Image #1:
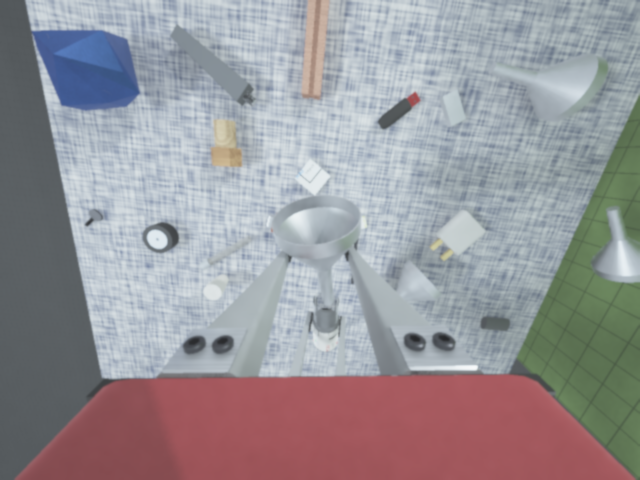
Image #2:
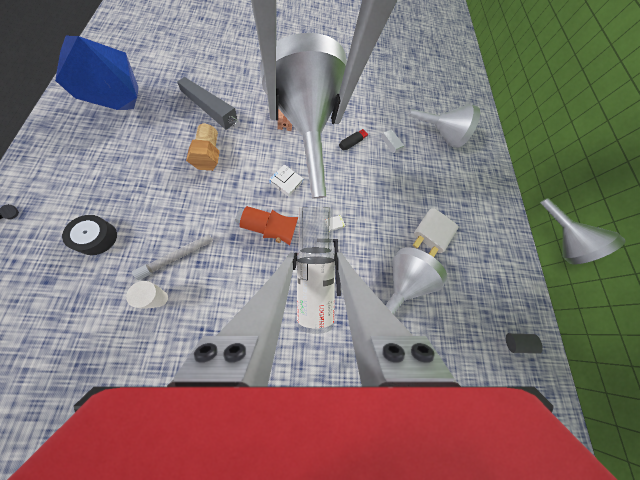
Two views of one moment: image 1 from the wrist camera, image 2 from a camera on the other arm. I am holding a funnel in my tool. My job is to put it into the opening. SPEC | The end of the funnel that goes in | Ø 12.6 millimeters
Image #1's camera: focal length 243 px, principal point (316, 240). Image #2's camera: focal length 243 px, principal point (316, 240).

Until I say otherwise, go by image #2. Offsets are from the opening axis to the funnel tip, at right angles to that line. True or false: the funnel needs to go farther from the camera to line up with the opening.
True

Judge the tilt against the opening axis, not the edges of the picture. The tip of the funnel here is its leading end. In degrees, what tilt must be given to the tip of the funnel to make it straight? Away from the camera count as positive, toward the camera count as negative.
+5°

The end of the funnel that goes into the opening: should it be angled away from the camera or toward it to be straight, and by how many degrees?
Away from the camera, 5°

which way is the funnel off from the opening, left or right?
right

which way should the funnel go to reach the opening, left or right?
left

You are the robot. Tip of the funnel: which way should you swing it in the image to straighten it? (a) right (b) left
b

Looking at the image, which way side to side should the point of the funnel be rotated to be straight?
Left

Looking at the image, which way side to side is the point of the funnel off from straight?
Right
